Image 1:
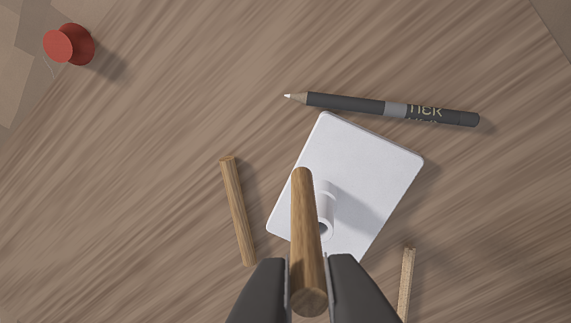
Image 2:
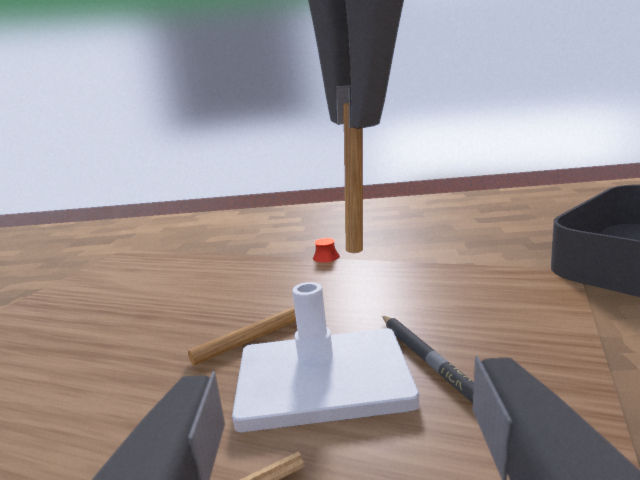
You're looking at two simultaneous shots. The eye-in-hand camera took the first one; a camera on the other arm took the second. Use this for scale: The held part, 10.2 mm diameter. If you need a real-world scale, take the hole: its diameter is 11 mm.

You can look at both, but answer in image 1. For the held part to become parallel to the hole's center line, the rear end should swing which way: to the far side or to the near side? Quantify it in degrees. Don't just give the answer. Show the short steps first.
Leading end at (301, 176)
50 mm back along its center line: (305, 233)
If it were straight, that would be at (288, 235)
The difference has a component of 3.1 px to the near side
At about 2.45 px/mm, that's 3.1 / 2.45 = 1.3 mm
Its rear end leans asin(1.3 / 50) = 1° that way, so its leading end points to the far side
Answer: far side, 1 degree
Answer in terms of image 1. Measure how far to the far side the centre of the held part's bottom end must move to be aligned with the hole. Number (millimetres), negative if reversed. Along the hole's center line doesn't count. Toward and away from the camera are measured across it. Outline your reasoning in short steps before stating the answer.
Image 1: leading end at (301, 176), hole at (318, 230)
Image 2: leading end at (354, 249), hole at (307, 288)
Let g be the gap along the axis, d the offset away from image 1's camera, and s the offset to the right in image 1
s ≈ -12.1 mm
In image 1 it looks -24.4 mm out along the axis: 0.54 g + 0.84 d + 0.05 s = -24.4
In image 2 it looks 19.0 mm out along the axis: 0.91 g - 0.12 d - 0.39 s = 19.0
Solving: g = 11.0 mm, d = -35.4 mm
Answer: 35.4
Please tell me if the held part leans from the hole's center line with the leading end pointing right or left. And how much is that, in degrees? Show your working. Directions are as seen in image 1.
Leading end at (301, 176)
50 mm back along its center line: (305, 233)
If it were straight, that would be at (288, 235)
The difference has a component of 16.3 px right
At about 2.89 px/mm, that's 16.3 / 2.89 = 5.6 mm
Its rear end leans asin(5.6 / 50) = 6° that way, so its leading end points left
Answer: left, 6 degrees
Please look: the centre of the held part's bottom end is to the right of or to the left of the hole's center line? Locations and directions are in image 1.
left
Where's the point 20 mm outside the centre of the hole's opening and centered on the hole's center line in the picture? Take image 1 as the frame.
(316, 253)
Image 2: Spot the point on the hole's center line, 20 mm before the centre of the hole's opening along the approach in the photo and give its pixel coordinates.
(302, 254)
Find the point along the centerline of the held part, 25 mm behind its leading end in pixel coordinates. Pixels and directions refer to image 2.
(353, 209)
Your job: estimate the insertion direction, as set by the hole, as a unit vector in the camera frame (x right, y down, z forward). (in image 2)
[0.10, 0.94, 0.33]
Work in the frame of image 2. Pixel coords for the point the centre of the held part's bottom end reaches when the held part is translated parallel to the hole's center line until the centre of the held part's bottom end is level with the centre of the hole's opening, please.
(355, 266)
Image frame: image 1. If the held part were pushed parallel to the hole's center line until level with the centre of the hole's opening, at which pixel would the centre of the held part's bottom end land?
(303, 167)
